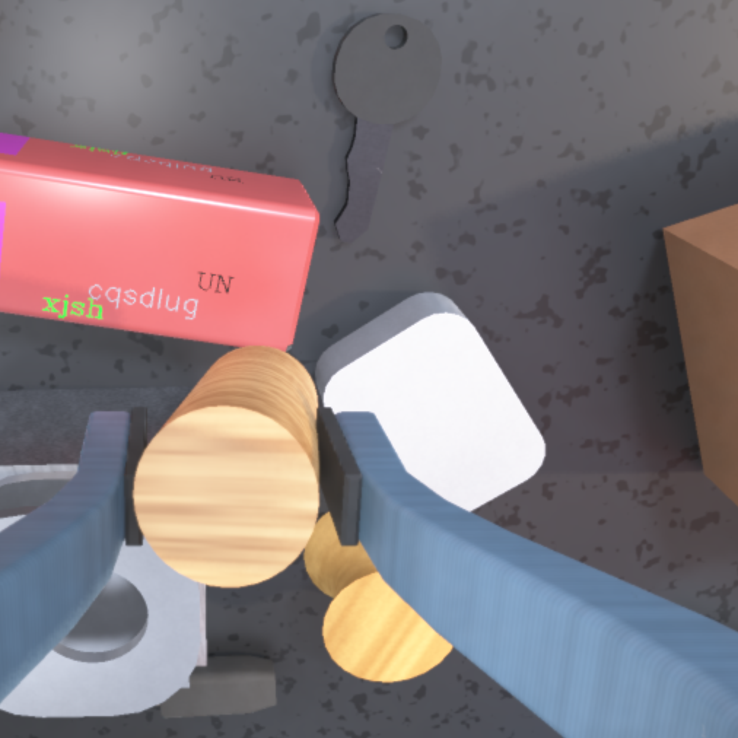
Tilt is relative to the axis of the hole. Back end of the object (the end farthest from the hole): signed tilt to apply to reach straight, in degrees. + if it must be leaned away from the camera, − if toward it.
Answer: 15.2°
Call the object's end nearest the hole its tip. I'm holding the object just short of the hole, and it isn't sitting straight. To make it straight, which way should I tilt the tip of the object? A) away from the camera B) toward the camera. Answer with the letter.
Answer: B
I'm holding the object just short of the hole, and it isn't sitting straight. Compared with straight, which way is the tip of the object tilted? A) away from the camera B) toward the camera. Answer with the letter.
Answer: A
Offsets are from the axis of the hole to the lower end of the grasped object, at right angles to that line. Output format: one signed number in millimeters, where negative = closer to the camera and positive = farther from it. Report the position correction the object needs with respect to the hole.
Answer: 41
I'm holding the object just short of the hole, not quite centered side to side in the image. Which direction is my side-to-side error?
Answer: Rightward.
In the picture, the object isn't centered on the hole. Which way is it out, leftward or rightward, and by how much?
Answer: Rightward, 25 mm
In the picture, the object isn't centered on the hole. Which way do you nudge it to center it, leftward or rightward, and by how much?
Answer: Leftward, 25 mm
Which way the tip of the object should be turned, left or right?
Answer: It should be turned to the left.
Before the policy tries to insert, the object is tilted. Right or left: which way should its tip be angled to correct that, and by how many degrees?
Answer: Left, 8.5 degrees
